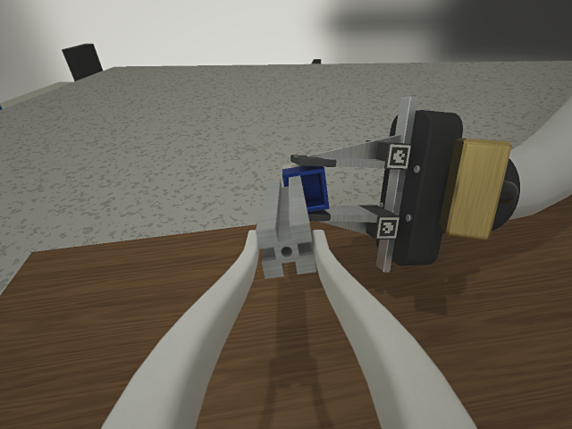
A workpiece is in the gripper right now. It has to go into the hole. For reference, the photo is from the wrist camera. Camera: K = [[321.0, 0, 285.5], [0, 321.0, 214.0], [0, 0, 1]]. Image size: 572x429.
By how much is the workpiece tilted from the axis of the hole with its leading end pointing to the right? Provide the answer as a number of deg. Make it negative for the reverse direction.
0

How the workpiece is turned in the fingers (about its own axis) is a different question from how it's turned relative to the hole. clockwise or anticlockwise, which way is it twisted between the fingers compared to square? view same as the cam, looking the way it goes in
anticlockwise

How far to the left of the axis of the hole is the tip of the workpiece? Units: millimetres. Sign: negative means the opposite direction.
12

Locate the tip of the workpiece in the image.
[286, 193]

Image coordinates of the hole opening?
[306, 192]

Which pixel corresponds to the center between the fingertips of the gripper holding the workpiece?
[286, 235]

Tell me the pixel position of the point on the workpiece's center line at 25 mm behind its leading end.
[286, 204]

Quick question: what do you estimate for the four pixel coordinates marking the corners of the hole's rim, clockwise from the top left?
[287, 179], [320, 174], [324, 205], [292, 209]

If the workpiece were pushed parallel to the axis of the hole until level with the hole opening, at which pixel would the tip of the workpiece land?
[286, 192]
